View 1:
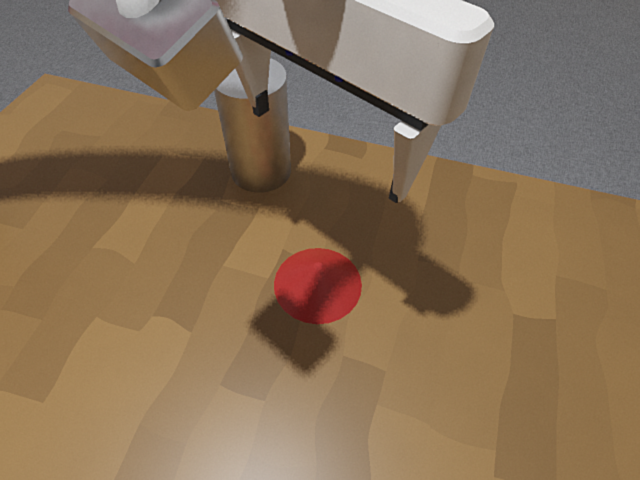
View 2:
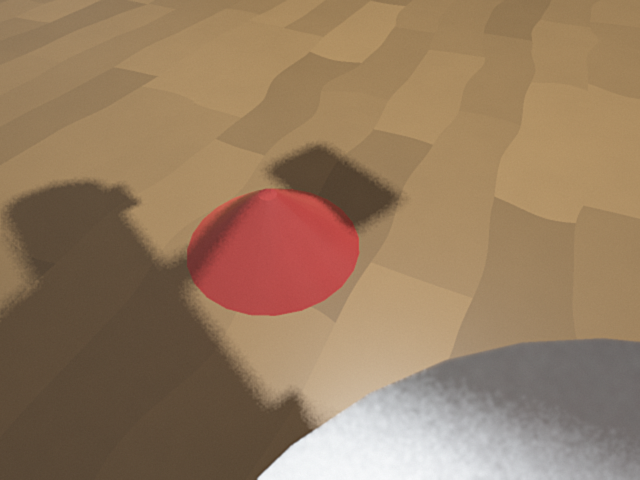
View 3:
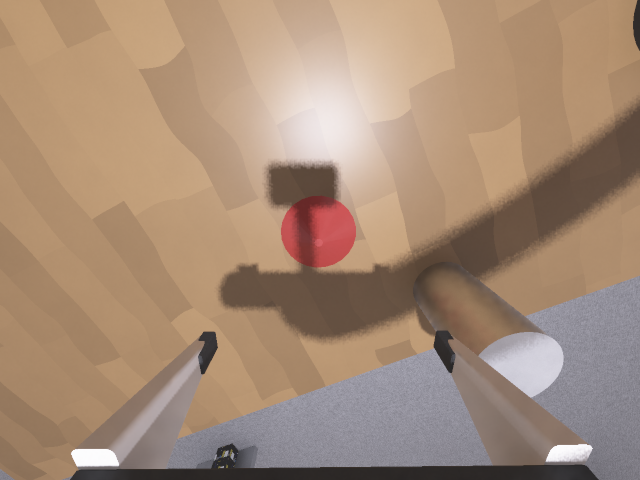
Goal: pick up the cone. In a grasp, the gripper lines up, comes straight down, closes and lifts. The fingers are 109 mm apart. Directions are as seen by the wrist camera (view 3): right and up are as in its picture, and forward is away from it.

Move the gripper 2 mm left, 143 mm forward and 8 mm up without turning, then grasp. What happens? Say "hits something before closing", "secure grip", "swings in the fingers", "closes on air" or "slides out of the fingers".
closes on air
